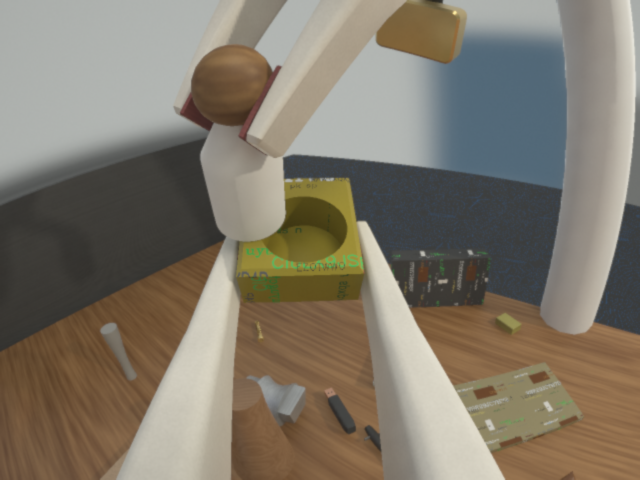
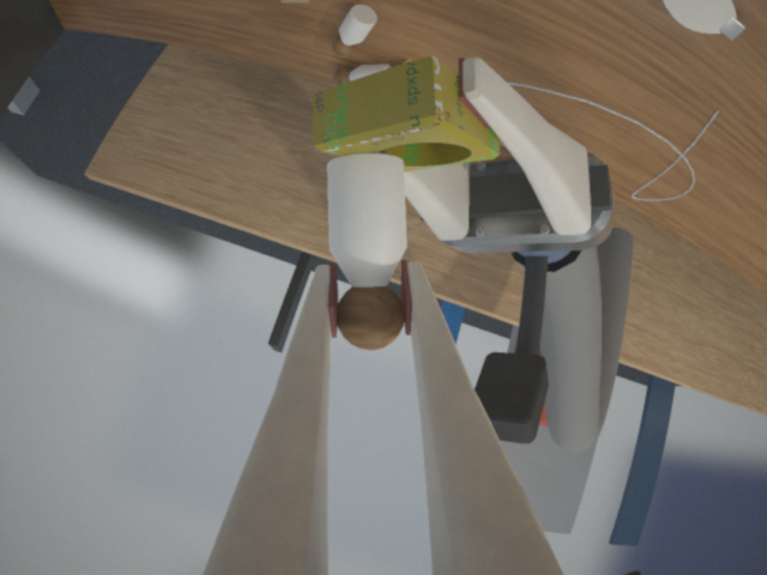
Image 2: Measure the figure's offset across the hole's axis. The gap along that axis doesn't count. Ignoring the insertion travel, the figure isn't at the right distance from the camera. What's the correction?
Bring it closer to the camera.

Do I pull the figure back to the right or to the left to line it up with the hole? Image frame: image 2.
right

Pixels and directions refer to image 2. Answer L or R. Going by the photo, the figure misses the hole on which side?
L

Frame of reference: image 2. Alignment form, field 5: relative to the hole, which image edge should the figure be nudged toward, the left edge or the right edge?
Right edge
